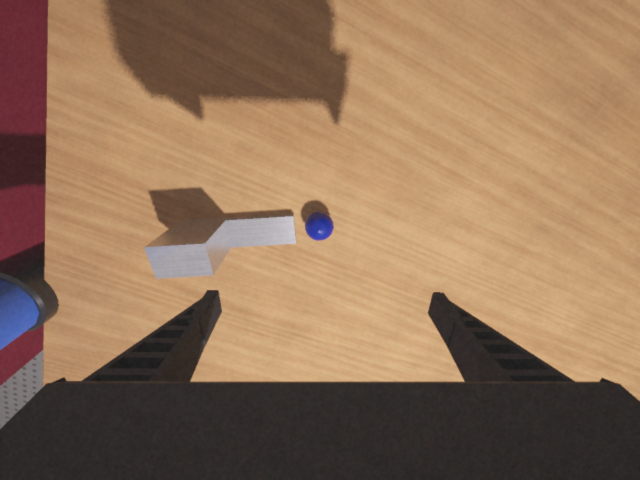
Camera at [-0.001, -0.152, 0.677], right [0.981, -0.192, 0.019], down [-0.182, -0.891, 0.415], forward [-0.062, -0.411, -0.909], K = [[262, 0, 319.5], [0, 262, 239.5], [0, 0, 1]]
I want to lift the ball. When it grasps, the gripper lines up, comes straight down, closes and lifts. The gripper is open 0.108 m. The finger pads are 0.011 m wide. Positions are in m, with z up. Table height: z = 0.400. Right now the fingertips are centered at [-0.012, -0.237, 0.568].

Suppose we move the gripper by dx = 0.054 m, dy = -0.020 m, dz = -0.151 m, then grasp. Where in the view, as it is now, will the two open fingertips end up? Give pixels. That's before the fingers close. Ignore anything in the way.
[323, 217] and [424, 219]

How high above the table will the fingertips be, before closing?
0.017 m

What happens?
A finger hits the ball on the way in.
